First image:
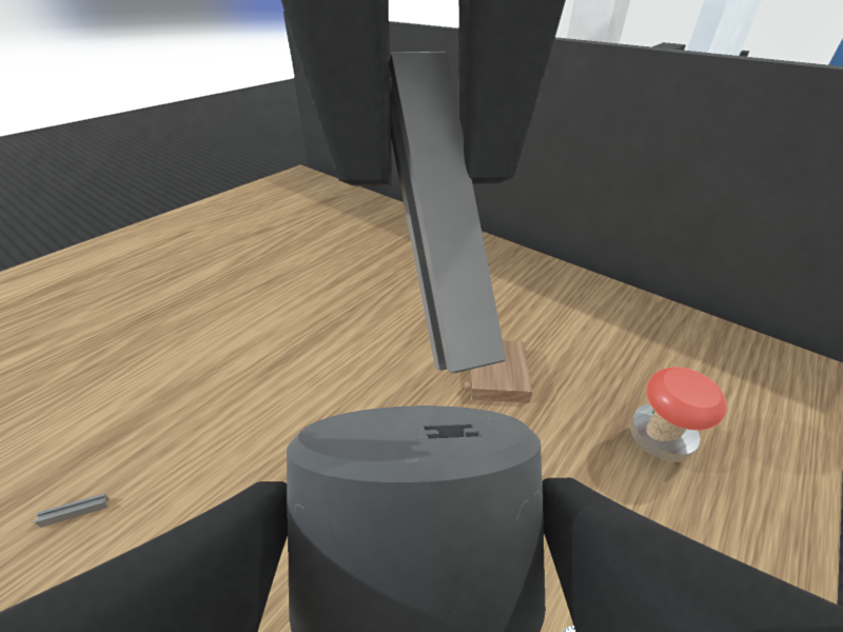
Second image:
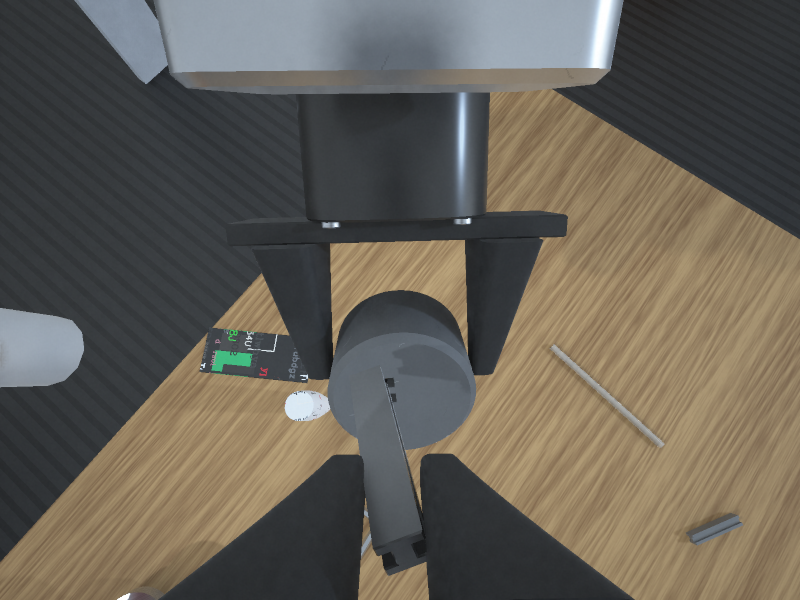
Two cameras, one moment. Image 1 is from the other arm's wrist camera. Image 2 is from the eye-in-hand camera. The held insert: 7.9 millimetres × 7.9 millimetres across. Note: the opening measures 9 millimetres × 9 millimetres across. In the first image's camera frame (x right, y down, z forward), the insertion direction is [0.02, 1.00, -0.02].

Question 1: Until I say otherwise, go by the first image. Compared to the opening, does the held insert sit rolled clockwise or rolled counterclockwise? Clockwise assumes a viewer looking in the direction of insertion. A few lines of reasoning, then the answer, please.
Across its tip, its midline runs from (443, 371) to (494, 360)
Matched to the opening, that would run from (442, 371) to (496, 360)
So it's rolled about 10° counterclockwise
Final answer: counterclockwise
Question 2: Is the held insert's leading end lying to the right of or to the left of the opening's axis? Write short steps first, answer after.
Tip at (469, 365), opening at (451, 430)
Gap along the axis ≈ 12.5 mm
Pushed straight in, it lands at (471, 453)
Its miss has a component of 19.5 px right
Scale that way ≈ 6.34 px/mm
Offset = 19.5 / 6.34 = 3.1 mm
Final answer: right
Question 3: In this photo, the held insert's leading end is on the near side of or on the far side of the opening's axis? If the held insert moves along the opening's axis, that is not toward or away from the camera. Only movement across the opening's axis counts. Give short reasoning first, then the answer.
The first image: tip at (469, 365), opening at (451, 430)
The second image: tip at (369, 381), opening at (379, 391)
Let g be the gap along the axis, d the offset away from the first image's camera, and s the offset to the right in the first image
s ≈ 3.1 mm
In the first image it looks 8.9 mm out along the axis: 0.97 g + 0.24 d = 8.9
In the second image it looks -2.4 mm out along the axis: 0.64 g + 0.77 d - 0.02 s = -2.4
Solving: g = 12.5 mm, d = -13.4 mm
Final answer: near side
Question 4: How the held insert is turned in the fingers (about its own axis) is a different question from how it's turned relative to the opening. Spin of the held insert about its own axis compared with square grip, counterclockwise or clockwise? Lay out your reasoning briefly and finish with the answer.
Across its tip, its midline runs from (443, 371) to (494, 360)
Square in the fingers, that would run from (442, 371) to (496, 360)
So it's rolled about 16° counterclockwise
Final answer: counterclockwise
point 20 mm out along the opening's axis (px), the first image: (448, 315)
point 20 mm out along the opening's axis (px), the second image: (378, 444)
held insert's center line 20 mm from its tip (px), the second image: (381, 441)
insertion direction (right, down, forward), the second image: [-0.03, -0.45, 0.89]
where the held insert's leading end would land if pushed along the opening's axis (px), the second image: (371, 353)
